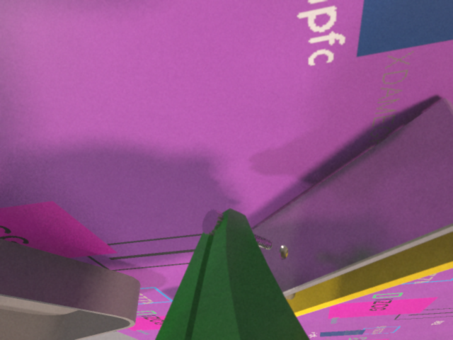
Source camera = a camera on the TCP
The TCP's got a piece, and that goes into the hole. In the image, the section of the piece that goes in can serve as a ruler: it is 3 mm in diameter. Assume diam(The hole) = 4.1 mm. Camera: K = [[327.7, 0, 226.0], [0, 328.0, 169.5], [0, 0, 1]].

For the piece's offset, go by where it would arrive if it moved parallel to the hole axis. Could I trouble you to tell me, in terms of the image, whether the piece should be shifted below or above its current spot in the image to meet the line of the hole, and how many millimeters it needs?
Below, 1.2 mm
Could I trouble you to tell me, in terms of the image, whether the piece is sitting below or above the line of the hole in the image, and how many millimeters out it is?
Above, 1.2 mm
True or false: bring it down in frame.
True
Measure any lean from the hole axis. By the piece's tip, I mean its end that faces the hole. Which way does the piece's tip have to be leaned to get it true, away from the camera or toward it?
Toward
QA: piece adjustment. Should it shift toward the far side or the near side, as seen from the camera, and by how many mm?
Far side, 5.7 mm
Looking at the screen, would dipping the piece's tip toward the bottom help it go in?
No
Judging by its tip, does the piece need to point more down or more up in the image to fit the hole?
up
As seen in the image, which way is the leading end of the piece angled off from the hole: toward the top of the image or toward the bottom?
bottom
